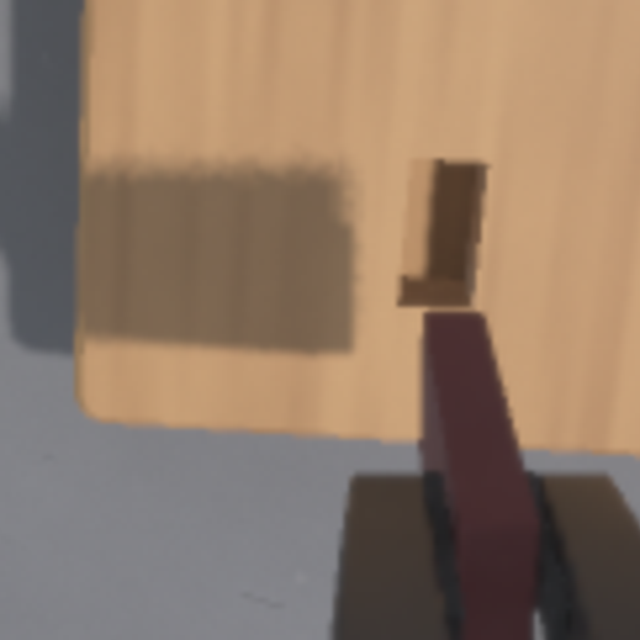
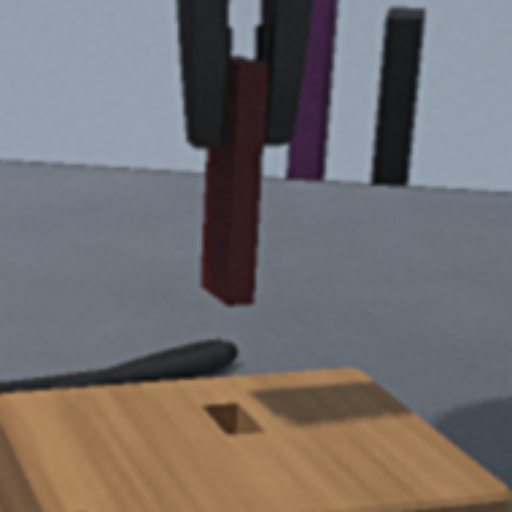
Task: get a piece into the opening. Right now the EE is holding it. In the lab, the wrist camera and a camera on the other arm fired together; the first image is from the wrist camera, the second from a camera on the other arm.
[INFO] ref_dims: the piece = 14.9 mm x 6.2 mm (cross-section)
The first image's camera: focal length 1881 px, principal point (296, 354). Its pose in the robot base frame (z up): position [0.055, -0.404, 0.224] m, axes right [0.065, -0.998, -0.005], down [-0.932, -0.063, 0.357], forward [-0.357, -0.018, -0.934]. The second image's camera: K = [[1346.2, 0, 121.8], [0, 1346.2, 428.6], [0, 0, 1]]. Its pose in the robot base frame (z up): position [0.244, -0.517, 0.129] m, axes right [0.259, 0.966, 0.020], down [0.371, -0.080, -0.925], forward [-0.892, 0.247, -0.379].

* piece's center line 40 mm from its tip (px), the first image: (486, 563)
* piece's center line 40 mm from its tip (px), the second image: (236, 103)
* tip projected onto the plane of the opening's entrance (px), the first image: (435, 300)
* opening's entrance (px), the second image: (232, 418)
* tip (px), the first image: (450, 380)
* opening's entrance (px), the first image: (442, 235)
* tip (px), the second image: (226, 296)
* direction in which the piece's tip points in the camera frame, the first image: [0.01, -0.36, 0.93]
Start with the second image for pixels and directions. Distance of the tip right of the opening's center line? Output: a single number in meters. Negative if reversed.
-0.0026
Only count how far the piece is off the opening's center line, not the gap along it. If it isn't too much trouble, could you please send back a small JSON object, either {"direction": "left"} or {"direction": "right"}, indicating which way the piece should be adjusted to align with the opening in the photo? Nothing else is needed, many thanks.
{"direction": "right"}
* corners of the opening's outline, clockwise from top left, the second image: (200, 405), (237, 402), (265, 432), (226, 435)
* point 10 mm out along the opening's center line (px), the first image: (448, 263)
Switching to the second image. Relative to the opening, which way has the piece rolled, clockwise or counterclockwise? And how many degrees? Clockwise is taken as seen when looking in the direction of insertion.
counterclockwise, 4°
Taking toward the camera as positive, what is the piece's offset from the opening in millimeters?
-7.2 mm
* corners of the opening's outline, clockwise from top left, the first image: (410, 157), (488, 162), (472, 310), (397, 306)
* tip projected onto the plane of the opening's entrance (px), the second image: (221, 405)
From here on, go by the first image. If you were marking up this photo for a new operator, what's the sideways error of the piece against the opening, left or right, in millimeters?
Left, 2.2 mm
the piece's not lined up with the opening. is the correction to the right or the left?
to the right
